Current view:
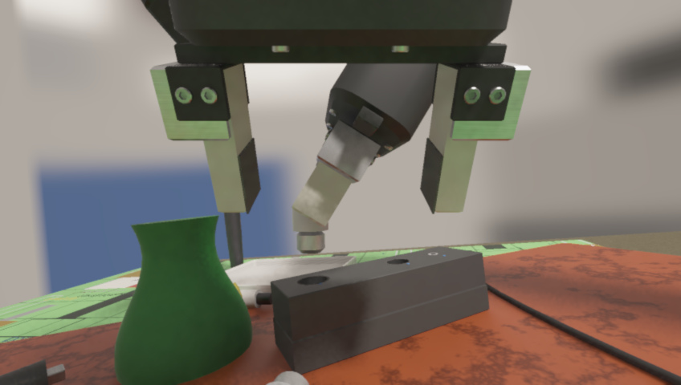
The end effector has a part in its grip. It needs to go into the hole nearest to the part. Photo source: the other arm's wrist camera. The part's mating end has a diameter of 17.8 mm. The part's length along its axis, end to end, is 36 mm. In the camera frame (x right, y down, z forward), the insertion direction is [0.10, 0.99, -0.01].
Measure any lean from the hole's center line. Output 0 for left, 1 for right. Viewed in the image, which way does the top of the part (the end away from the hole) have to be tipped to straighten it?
0

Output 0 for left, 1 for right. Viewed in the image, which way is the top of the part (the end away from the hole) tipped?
1

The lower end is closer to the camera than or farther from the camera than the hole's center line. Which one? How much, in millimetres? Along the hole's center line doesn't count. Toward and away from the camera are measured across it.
Unclear from this view: somewhere between 9.0 mm closer and 2.0 mm farther. I'd look again from closer, or from another side.

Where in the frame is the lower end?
(311, 252)

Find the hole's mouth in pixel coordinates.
(313, 280)

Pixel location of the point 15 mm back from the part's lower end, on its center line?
(310, 228)

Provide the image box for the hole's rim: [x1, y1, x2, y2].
[299, 276, 327, 284]

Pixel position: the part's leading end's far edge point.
(310, 250)

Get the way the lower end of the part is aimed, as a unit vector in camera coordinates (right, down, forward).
[0.02, 1.00, -0.02]

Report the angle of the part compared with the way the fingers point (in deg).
32°

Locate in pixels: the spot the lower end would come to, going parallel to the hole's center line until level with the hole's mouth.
(313, 280)

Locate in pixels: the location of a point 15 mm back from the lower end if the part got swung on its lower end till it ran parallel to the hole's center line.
(308, 228)
